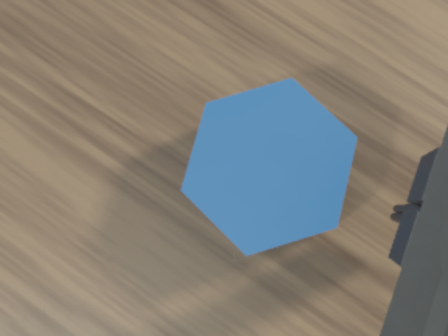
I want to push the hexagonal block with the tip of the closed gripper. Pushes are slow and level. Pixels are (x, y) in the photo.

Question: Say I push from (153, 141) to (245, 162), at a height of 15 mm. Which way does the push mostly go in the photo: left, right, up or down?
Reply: right

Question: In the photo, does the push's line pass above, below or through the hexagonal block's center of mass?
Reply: Through it

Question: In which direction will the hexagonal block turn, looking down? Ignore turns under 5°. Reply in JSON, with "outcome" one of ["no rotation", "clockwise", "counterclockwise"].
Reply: {"outcome": "no rotation"}
